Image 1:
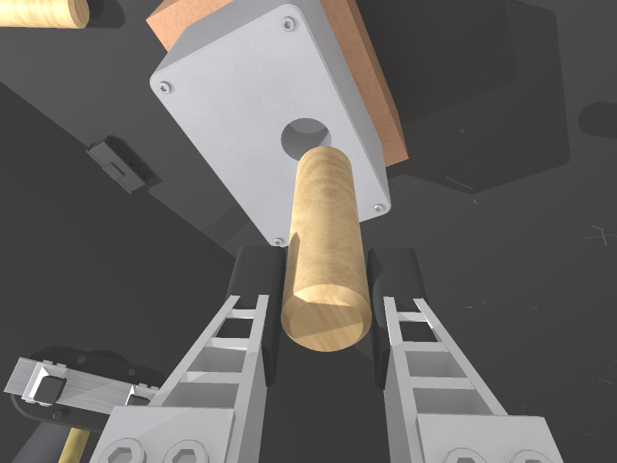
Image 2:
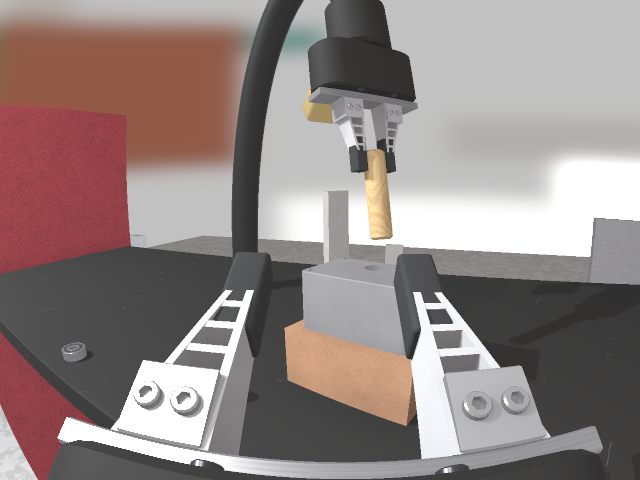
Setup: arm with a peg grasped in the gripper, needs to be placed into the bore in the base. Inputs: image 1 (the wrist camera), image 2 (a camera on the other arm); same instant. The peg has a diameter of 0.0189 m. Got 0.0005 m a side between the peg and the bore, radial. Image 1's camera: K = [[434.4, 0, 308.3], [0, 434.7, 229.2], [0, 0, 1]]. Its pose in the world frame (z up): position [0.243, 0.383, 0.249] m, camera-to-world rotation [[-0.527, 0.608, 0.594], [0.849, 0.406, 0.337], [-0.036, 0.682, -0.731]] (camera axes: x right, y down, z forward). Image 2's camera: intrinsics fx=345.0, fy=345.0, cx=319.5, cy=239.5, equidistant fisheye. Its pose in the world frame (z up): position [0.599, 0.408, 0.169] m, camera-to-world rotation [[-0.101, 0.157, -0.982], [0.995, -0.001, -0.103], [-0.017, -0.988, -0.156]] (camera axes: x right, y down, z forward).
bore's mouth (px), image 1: x=306, y=140
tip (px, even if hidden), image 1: x=324, y=169
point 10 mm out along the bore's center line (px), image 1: x=305, y=155
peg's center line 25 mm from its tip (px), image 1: x=324, y=205
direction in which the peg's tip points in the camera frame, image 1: [0.02, -0.54, 0.84]
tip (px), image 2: x=381, y=239
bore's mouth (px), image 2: x=376, y=267
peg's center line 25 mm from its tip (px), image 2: x=379, y=209
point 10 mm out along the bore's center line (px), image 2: x=376, y=255
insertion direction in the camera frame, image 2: [0.02, 0.99, 0.16]
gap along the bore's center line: 22.7 mm
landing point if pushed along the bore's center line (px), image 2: x=381, y=266
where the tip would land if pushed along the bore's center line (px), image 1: x=325, y=135

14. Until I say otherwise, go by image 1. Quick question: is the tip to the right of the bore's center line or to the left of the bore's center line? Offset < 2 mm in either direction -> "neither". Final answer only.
right

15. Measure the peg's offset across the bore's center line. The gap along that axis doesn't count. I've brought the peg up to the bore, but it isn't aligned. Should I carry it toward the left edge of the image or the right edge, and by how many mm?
The left edge, 7.2 mm

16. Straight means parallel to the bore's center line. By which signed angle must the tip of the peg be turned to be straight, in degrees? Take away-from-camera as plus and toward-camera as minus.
-10°

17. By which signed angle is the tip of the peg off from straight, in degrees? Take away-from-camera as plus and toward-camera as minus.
+10°

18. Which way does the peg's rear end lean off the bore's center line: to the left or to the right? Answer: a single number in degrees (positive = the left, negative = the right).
0

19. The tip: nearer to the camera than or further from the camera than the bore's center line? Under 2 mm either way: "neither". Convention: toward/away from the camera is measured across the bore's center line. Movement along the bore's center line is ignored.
nearer

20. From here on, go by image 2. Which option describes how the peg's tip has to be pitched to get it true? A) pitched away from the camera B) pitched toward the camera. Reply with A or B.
A

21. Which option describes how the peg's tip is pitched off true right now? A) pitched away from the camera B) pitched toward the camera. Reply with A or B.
B
